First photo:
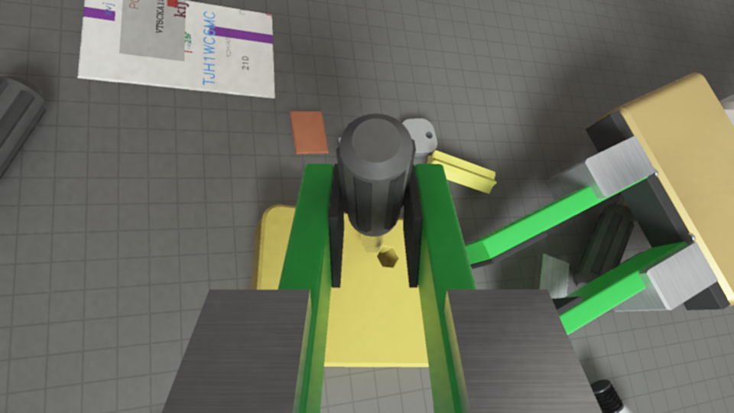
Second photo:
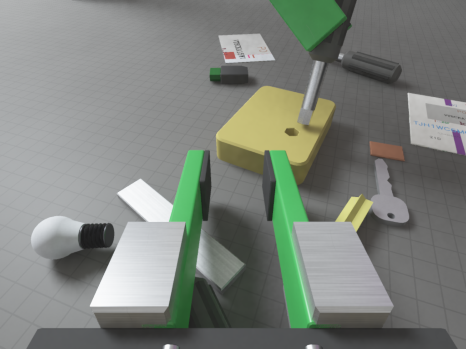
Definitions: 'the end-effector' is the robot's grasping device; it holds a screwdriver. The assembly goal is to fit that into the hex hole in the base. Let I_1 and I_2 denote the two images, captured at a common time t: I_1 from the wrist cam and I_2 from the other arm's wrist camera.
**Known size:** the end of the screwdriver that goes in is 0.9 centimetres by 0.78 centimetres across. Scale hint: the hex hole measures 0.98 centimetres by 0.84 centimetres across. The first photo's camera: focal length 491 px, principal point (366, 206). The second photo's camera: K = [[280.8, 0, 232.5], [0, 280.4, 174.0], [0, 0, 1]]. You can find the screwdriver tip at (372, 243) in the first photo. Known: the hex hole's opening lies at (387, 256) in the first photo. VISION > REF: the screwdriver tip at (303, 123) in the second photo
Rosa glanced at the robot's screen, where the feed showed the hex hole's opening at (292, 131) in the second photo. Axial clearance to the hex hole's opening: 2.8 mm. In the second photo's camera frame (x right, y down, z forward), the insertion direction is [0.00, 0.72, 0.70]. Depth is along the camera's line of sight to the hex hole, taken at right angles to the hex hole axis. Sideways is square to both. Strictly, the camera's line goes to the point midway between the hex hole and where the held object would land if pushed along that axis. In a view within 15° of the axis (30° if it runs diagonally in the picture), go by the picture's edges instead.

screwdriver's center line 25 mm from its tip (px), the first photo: (372, 225)
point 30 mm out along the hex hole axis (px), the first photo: (420, 240)
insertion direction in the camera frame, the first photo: [-0.35, 0.29, 0.89]
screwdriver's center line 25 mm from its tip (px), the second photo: (314, 84)
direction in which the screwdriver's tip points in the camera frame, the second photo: [-0.17, 0.89, 0.43]
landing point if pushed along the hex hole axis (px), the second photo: (302, 127)
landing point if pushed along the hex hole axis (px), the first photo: (369, 244)
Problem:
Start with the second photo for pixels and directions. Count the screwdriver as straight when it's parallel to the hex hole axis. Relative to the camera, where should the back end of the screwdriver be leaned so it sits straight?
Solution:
Toward the camera
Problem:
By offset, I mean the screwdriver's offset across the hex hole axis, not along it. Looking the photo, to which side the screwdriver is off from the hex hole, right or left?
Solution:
Right
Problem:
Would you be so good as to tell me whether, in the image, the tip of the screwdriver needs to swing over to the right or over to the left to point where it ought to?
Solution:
It needs to swing 5° over to the right.
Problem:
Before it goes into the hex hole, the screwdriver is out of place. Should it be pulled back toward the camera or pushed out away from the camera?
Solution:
Pulled back
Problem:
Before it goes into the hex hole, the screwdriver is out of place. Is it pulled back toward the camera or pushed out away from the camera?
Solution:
Pushed out
